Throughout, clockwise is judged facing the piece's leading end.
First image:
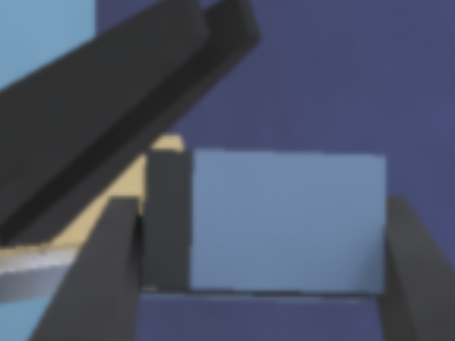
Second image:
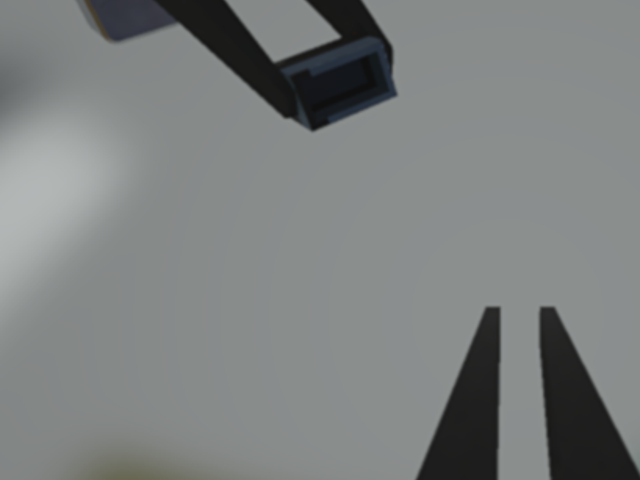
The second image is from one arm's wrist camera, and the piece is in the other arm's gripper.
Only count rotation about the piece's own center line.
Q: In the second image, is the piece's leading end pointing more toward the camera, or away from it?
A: Toward
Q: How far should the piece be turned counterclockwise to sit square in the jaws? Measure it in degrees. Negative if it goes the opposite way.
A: -1
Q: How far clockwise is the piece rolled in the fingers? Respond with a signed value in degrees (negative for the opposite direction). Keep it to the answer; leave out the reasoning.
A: -1
